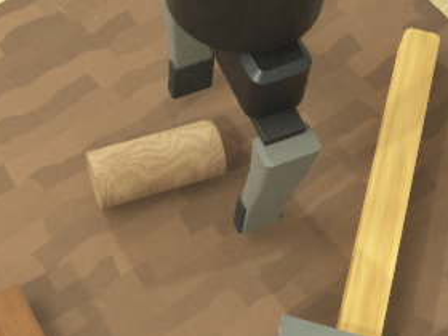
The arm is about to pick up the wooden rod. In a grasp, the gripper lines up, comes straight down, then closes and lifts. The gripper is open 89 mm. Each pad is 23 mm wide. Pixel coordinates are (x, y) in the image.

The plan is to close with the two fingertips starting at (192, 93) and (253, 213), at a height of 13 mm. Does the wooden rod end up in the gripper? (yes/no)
yes
